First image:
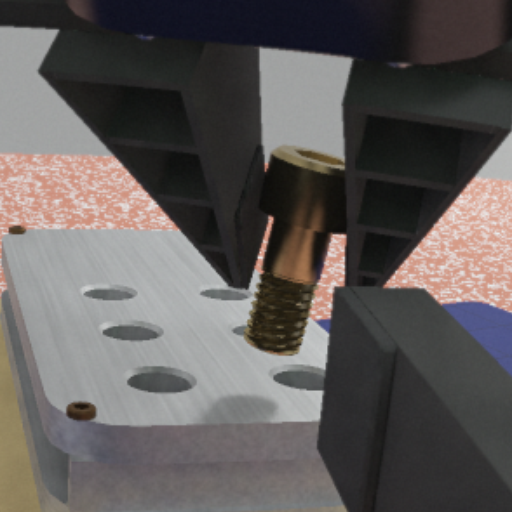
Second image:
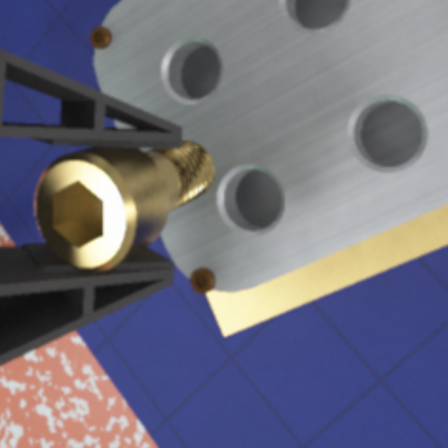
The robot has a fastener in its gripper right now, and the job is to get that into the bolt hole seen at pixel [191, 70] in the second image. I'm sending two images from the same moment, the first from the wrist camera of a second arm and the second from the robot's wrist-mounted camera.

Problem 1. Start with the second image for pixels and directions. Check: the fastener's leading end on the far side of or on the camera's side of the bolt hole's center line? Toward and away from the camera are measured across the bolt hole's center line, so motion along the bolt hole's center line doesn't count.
Camera's side
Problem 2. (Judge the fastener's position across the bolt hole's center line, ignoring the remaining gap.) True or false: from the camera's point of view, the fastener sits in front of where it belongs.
True
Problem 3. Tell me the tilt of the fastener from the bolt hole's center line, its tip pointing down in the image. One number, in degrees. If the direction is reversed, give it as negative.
-8.9
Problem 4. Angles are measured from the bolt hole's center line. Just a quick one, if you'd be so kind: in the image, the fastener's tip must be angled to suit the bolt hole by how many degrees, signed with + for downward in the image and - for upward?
+8.9°
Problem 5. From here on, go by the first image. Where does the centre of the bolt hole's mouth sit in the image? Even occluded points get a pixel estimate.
(159, 379)
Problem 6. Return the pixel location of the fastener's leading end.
(271, 344)
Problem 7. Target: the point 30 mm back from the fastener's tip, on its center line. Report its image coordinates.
(310, 199)
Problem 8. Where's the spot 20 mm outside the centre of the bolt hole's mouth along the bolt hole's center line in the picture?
(166, 283)
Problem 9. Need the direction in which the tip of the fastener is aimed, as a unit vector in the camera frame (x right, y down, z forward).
[-0.19, 0.90, 0.40]
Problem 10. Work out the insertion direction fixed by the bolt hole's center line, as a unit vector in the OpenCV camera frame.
[-0.04, 0.93, 0.36]
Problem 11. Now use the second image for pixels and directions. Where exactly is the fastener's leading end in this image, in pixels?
(189, 168)
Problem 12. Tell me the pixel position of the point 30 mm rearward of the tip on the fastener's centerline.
(108, 202)
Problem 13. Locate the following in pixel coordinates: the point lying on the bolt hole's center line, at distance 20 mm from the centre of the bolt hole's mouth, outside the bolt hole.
(146, 59)
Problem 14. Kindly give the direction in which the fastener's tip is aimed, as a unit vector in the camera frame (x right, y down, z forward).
[0.44, -0.08, 0.90]
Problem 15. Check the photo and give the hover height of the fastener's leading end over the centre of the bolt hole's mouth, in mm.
9.3 mm
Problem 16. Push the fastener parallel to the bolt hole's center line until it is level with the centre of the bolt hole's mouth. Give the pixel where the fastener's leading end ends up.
(207, 167)
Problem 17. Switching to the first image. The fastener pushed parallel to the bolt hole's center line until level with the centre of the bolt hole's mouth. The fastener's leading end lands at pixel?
(266, 388)
